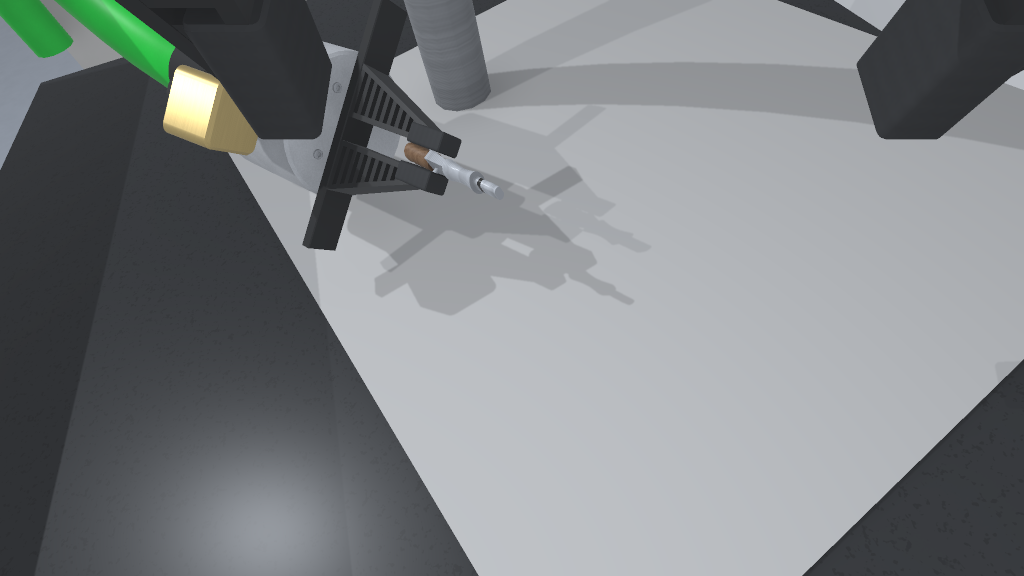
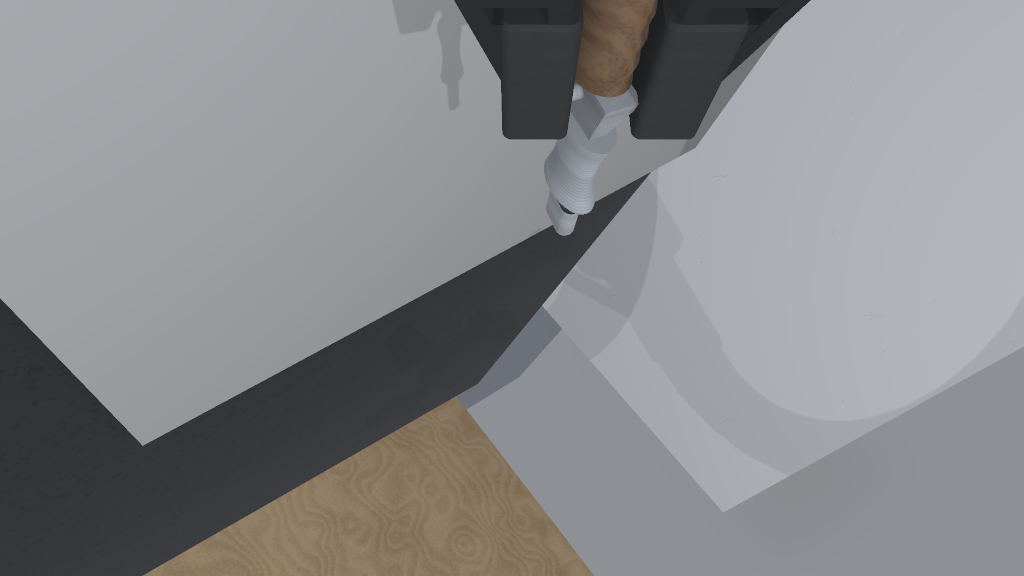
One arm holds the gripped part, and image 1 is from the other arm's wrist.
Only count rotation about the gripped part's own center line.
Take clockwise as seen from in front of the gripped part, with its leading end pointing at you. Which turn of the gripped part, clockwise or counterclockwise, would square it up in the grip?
Counterclockwise
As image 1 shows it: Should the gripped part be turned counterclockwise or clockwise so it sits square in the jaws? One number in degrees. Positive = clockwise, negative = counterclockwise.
-22
